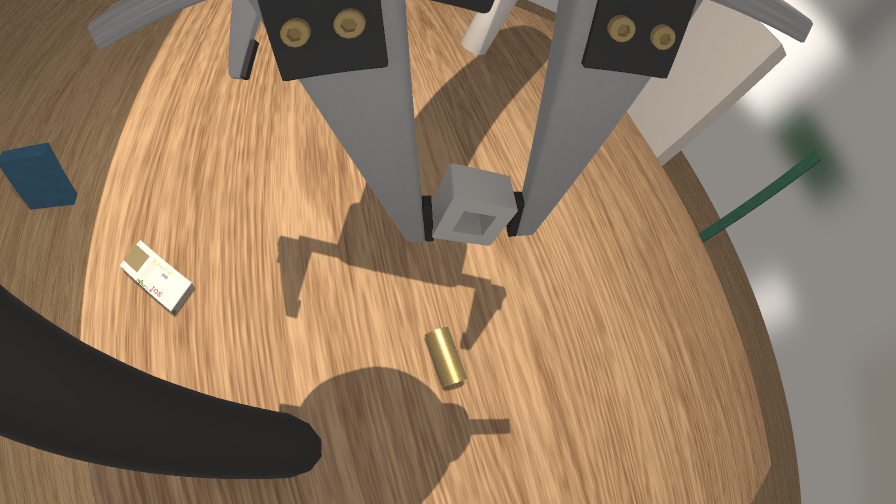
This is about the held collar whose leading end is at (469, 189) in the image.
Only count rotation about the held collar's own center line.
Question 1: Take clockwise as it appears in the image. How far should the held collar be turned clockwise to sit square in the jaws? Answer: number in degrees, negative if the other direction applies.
-20
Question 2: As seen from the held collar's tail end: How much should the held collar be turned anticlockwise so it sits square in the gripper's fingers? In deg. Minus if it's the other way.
20
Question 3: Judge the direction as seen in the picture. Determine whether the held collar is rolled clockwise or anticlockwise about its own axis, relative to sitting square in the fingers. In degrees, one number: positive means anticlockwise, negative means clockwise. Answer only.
-20
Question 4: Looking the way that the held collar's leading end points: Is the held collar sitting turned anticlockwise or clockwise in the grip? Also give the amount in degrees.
20 degrees clockwise
